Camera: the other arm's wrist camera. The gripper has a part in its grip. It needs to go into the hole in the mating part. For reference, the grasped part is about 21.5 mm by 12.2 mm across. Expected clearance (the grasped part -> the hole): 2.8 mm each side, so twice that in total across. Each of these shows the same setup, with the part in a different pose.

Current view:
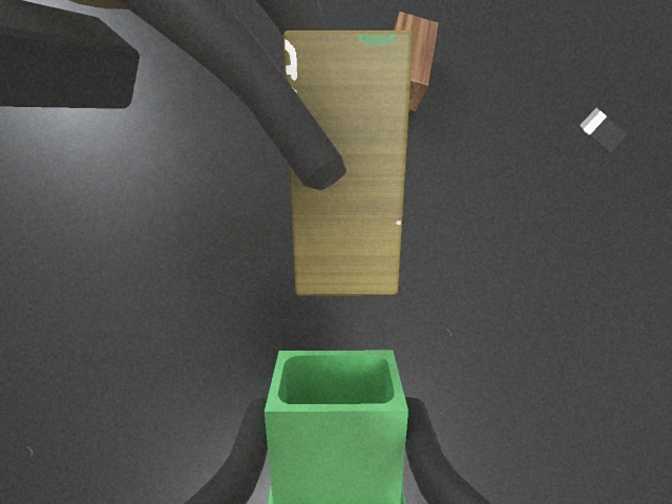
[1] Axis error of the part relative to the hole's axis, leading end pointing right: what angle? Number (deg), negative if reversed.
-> 0

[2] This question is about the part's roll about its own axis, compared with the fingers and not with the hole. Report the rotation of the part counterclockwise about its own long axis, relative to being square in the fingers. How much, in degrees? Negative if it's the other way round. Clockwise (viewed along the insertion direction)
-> 27

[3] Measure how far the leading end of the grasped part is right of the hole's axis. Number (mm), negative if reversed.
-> 2.3

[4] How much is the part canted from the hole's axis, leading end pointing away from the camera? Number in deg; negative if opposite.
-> 0

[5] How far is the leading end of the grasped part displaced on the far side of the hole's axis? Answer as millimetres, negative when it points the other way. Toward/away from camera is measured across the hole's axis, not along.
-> 0.7

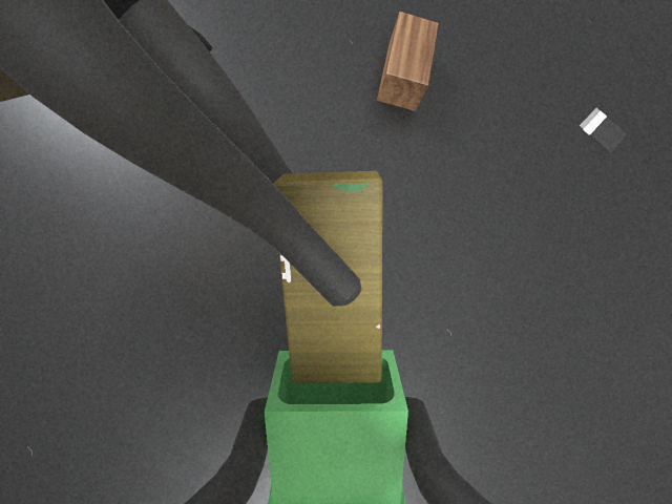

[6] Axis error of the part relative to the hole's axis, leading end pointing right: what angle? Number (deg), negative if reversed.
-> 2

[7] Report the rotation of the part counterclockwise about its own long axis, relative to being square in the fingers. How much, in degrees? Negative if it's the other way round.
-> -5

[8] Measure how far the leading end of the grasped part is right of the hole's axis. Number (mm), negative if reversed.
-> 0.4

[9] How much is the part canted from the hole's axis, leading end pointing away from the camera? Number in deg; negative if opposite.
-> 0

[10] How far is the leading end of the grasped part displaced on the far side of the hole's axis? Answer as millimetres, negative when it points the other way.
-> 2.8

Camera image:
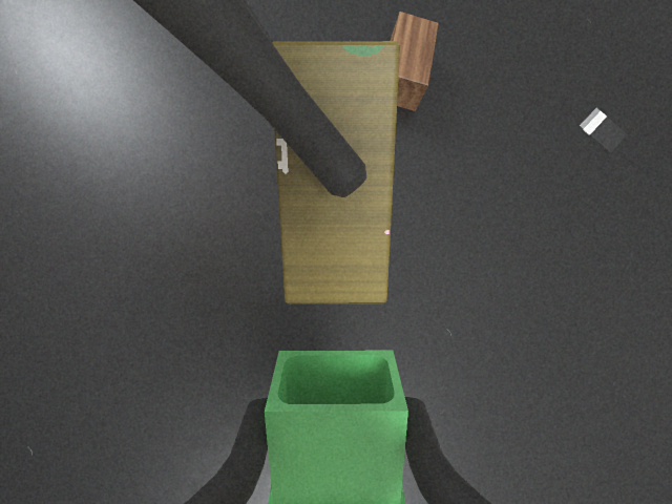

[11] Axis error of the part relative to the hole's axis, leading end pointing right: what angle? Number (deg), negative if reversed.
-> 0

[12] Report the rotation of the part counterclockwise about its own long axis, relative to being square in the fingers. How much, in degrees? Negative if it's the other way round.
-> 0

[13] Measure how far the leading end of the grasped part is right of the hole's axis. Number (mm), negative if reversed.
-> 0.0

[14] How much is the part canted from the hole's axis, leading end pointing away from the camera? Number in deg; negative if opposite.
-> 0

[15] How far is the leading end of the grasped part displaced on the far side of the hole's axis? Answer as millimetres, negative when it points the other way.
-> 0.0

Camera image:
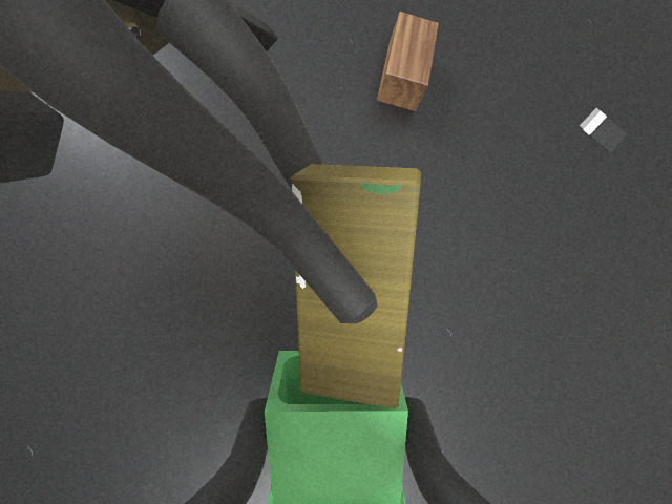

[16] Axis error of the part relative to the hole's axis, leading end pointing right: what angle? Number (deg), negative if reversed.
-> 0

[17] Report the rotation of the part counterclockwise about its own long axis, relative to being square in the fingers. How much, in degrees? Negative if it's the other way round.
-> 0

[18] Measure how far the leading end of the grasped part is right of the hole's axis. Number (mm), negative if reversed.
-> 3.9

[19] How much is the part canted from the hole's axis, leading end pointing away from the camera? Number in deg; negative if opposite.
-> 3

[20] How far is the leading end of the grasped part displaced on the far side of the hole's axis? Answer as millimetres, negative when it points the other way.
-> -5.3

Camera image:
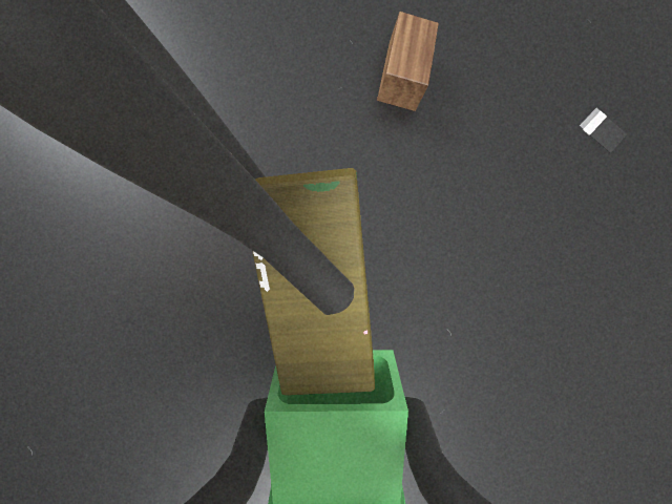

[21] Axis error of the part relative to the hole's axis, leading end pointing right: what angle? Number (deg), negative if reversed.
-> 6

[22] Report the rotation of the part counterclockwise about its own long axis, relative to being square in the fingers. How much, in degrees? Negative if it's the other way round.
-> -17

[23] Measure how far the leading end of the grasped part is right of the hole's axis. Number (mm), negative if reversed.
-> -1.6

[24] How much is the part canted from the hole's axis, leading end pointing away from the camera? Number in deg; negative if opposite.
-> 0

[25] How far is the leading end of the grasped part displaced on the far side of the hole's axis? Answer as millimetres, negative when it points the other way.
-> -1.5

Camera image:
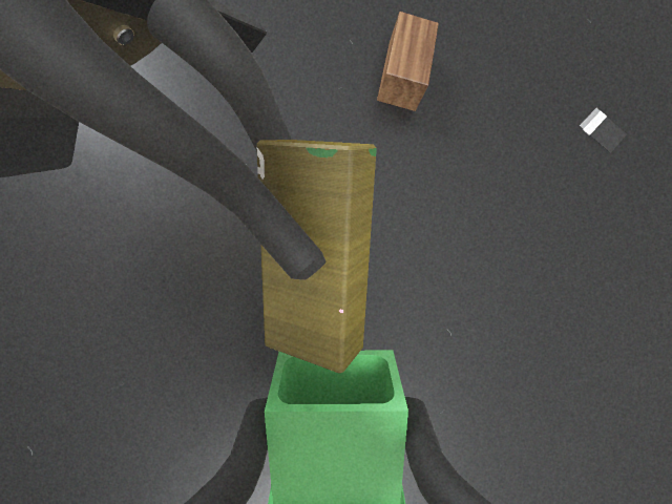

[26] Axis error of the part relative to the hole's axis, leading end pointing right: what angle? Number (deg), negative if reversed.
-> -2

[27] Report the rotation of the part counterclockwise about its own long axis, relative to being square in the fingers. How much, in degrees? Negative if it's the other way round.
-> -12

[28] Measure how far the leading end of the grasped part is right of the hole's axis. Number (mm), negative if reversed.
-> -5.3

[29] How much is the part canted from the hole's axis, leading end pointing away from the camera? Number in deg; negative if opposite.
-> -1

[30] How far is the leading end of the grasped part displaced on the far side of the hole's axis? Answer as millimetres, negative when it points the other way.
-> 2.3

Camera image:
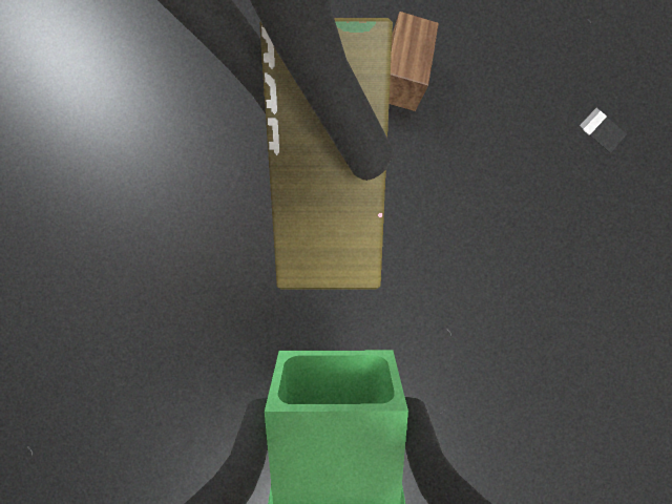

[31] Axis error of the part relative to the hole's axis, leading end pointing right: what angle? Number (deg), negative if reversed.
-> 0

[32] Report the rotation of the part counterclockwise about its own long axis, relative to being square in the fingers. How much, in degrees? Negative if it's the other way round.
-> -28

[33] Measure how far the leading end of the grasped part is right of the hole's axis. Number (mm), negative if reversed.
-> -1.4

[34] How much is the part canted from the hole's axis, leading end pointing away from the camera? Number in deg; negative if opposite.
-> 0

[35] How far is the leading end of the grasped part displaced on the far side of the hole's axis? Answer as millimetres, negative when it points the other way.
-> 0.2

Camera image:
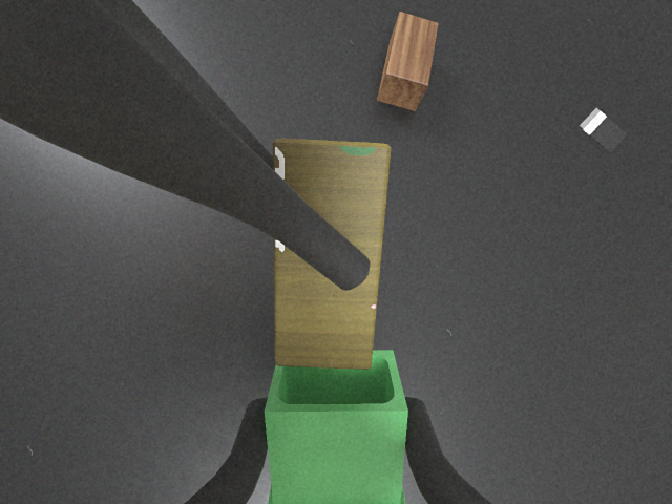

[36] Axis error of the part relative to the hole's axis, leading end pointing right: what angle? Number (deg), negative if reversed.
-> -3

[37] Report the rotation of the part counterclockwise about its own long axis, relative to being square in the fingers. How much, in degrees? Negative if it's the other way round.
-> -16

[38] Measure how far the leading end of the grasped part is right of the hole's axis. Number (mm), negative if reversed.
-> -2.9

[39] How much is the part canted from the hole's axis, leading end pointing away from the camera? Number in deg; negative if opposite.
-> -2

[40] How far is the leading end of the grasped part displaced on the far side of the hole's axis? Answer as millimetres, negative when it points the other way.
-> -0.8
